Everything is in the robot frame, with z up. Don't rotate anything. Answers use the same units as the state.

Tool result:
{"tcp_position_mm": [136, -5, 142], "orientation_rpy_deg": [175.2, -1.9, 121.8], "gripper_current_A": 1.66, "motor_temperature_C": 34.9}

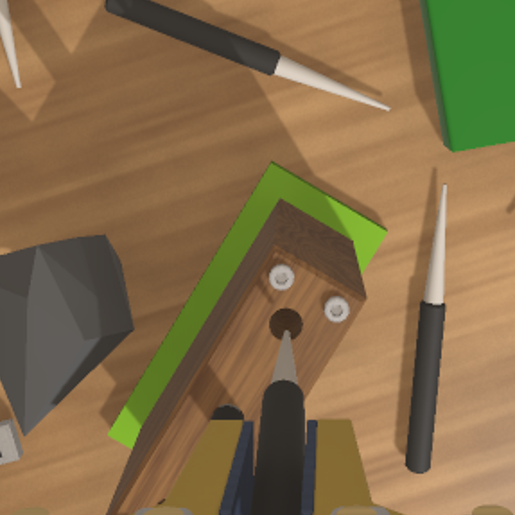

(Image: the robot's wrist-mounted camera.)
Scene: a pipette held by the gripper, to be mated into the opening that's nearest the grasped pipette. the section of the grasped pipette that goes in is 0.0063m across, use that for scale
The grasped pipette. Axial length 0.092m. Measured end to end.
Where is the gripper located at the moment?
[136, -5, 142]
